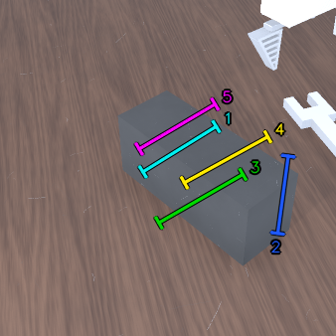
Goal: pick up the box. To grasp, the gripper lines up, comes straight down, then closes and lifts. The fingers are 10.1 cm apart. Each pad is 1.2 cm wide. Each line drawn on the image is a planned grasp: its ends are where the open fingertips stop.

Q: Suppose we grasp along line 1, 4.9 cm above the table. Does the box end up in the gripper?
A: Yes
